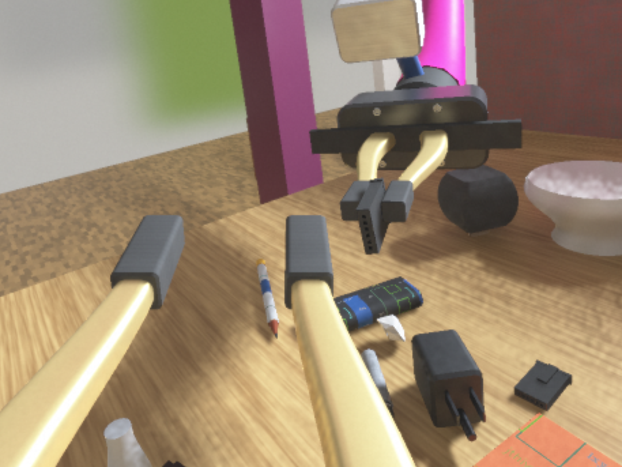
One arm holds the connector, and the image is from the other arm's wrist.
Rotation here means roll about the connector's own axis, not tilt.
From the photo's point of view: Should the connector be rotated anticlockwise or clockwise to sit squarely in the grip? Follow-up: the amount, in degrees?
clockwise, 5 degrees
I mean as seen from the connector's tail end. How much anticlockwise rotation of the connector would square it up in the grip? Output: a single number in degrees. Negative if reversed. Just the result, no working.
5
